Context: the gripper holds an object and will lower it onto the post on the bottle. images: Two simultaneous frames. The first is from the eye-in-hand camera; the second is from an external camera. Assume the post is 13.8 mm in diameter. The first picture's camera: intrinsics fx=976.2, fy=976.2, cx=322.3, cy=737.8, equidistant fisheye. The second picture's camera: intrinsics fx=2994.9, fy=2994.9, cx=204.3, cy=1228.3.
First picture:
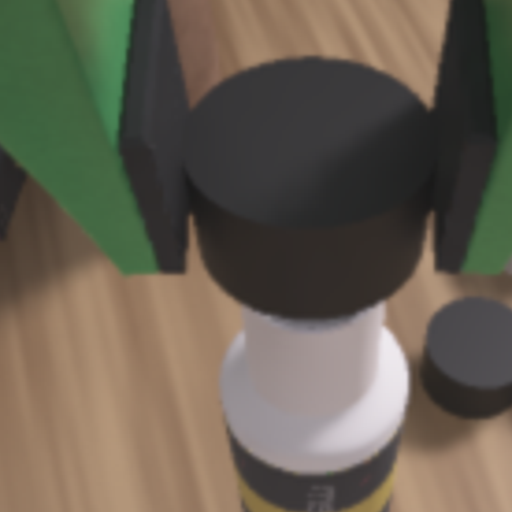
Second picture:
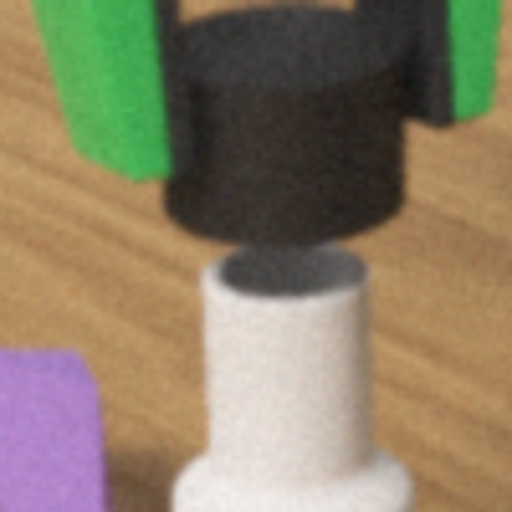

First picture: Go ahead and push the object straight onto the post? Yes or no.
Yes. It's lined up and straight, so guide it straight on.
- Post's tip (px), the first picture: (312, 271)
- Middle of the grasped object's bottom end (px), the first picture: (311, 232)
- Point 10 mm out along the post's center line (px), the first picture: (310, 201)
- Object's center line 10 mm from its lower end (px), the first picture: (310, 155)
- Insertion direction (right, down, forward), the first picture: [0.00, 0.17, 0.99]
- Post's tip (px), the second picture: (287, 272)
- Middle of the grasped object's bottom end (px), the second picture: (285, 202)
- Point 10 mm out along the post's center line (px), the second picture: (283, 150)
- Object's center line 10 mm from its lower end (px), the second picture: (281, 76)
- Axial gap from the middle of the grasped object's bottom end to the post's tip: 5.8 mm
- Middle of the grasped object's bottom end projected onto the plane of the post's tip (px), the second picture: (287, 272)
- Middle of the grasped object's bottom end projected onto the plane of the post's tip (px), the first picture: (312, 271)
